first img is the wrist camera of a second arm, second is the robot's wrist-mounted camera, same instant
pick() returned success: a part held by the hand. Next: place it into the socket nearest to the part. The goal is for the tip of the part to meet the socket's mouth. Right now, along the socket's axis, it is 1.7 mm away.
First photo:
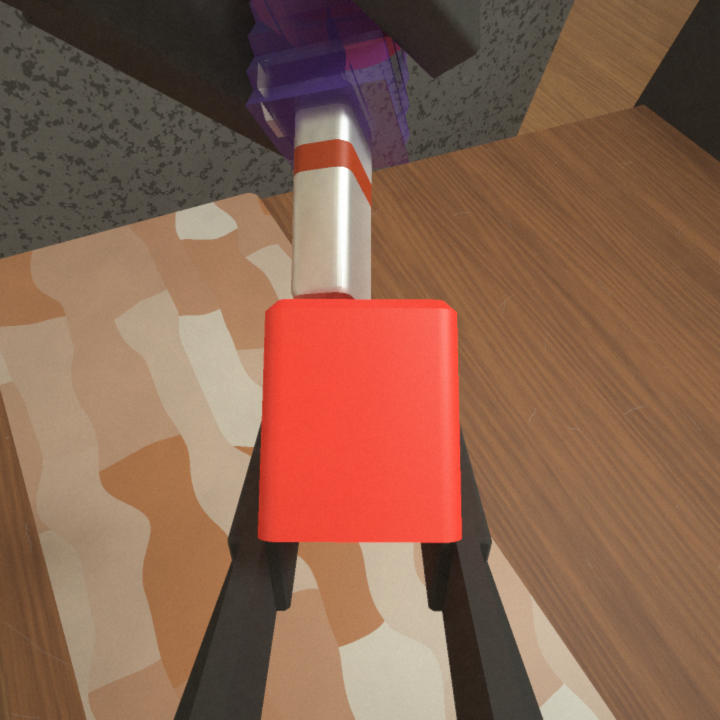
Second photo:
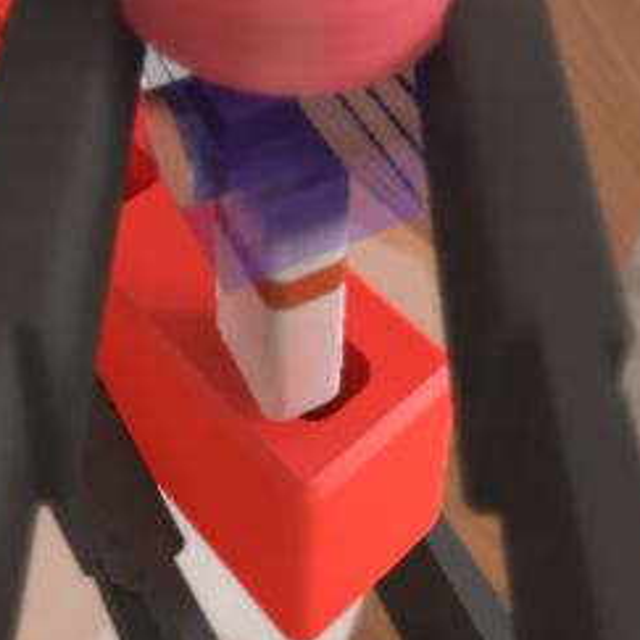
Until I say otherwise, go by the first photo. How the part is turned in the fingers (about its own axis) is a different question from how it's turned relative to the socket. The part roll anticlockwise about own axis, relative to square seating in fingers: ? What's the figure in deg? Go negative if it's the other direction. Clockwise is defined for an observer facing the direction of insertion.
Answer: 27
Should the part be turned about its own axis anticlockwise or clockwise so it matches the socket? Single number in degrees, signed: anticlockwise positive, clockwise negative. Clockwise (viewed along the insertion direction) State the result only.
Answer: 15
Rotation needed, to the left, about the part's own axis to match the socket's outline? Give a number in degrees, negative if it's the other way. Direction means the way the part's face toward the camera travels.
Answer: -15
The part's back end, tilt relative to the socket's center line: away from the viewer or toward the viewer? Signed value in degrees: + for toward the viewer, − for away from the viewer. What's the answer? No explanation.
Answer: 0
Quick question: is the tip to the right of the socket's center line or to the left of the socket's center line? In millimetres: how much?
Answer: left, 2.5 mm
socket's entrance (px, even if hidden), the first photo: (354, 321)
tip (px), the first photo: (333, 306)
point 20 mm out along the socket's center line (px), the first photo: (355, 164)
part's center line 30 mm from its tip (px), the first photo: (336, 76)
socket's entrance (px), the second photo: (294, 349)
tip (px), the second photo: (276, 356)
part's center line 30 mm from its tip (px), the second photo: (280, 93)
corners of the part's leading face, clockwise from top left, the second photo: (214, 320), (282, 292), (343, 394), (270, 427)
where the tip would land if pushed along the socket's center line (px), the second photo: (276, 369)
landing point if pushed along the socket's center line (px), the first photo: (333, 320)
